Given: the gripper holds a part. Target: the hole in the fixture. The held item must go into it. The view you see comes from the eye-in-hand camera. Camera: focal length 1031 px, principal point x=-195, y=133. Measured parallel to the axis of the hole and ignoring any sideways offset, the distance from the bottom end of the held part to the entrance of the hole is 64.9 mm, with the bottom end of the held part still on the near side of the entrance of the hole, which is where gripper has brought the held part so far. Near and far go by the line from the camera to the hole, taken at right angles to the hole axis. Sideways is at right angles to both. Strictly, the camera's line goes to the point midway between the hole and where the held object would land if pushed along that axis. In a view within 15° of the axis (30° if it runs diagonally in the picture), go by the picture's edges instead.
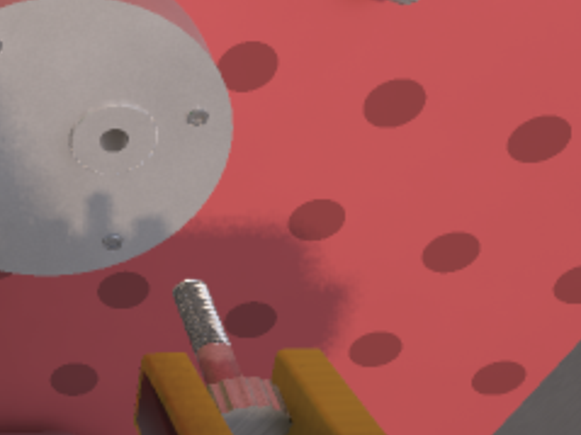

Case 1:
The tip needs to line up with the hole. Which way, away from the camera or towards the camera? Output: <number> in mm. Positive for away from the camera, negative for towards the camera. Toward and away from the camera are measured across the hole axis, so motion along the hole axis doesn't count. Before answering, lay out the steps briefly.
Tip at x=188, y=289, hole at x=114, y=140
Gap along the axis ≈ 64.9 mm
Pushed straight in, it lands at x=125, y=95
Its miss has a component of 40.4 px towards the camera
Scale that way ≈ 3.57 px/mm
Offset = 40.4 / 3.57 = 11.3 mm
Answer: 11.3
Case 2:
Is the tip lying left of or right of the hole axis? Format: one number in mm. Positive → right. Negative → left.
5.4
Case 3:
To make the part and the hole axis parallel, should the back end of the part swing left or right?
left
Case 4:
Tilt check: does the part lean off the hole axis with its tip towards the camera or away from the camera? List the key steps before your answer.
Tip at x=188, y=289
20 mm back along its center line: x=226, y=384
If it were straight, that would be at x=216, y=374
The difference has a component of 13.8 px away from the camera
At about 4.33 px/mm, that's 13.8 / 4.33 = 3.2 mm
Its back end leans asin(3.2 / 20) = 9° that way, so its tip points towards the camera
Answer: towards
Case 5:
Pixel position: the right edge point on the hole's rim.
x=128, y=136
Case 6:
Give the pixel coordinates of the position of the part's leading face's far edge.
x=191, y=298
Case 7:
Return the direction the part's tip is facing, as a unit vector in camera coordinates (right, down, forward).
[-0.02, -0.66, 0.75]
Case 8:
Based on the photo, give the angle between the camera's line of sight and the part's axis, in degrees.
53 deg
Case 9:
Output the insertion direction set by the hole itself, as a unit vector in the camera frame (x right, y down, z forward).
[0.09, -0.55, 0.83]
